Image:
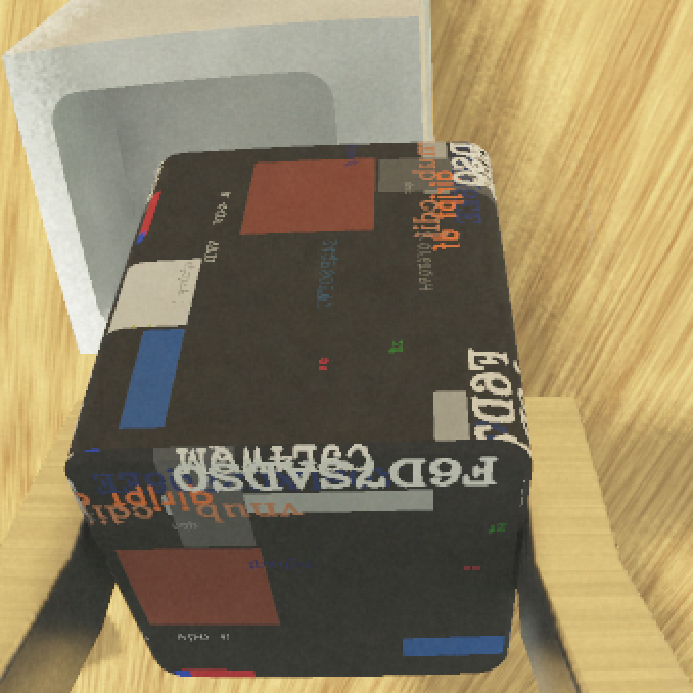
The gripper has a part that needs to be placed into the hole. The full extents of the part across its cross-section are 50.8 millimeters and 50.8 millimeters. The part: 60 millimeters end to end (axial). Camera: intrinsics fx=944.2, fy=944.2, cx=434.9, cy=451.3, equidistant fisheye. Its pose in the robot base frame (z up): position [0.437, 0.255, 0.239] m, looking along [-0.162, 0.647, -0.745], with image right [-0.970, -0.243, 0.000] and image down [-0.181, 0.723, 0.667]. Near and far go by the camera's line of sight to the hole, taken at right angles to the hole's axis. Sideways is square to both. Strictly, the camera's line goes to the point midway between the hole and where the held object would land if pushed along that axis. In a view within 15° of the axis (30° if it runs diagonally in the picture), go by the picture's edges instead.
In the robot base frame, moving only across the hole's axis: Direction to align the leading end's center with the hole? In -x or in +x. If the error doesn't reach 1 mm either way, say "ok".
+x
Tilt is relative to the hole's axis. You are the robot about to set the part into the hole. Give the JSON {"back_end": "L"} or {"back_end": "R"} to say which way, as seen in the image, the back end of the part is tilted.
{"back_end": "R"}
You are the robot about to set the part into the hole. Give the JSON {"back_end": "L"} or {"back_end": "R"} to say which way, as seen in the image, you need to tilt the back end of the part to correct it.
{"back_end": "L"}
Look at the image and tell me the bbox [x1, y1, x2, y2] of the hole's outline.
[46, 69, 353, 331]
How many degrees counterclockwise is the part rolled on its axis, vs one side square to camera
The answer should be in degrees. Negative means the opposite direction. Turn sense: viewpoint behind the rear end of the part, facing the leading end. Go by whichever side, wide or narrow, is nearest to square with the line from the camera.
7
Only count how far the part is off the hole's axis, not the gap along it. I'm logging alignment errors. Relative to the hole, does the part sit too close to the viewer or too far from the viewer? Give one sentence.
It sits too close to the viewer.
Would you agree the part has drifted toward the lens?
Yes
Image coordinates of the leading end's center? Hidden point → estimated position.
(331, 274)
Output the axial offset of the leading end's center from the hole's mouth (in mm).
27
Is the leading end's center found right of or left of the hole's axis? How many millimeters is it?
25 mm right
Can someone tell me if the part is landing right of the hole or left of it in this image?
It's landing right of it.
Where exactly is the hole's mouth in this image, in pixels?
(204, 210)
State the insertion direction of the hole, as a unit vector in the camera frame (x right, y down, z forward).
[0.00, -0.67, 0.74]
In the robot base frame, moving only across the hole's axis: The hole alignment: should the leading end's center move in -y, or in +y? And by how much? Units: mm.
8 mm +y
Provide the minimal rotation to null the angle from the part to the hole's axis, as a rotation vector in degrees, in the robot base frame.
[7, 4, 0]
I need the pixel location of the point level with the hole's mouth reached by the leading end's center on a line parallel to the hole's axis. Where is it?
(344, 200)
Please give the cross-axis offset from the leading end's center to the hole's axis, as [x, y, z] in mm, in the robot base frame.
[26.3, 7.8, 0.0]
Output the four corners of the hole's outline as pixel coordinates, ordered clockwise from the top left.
(46, 95), (331, 69), (353, 321), (104, 331)
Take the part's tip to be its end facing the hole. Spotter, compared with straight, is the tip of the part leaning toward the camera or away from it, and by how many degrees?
Toward the camera, 6°
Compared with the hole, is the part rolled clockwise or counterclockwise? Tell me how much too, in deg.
1° clockwise
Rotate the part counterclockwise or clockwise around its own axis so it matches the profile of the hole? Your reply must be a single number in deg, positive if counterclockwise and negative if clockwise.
1
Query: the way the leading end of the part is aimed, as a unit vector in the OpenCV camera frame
[-0.03, -0.76, 0.65]
